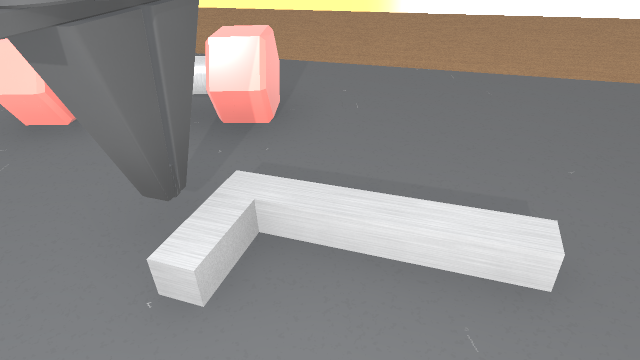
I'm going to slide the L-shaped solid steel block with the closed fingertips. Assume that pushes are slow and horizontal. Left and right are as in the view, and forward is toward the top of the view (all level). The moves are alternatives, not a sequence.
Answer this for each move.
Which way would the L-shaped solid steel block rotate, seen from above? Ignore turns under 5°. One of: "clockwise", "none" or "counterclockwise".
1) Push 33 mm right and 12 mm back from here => none
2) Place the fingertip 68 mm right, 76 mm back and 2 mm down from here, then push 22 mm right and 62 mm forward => counterclockwise
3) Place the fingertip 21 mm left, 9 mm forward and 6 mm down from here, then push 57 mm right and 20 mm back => none
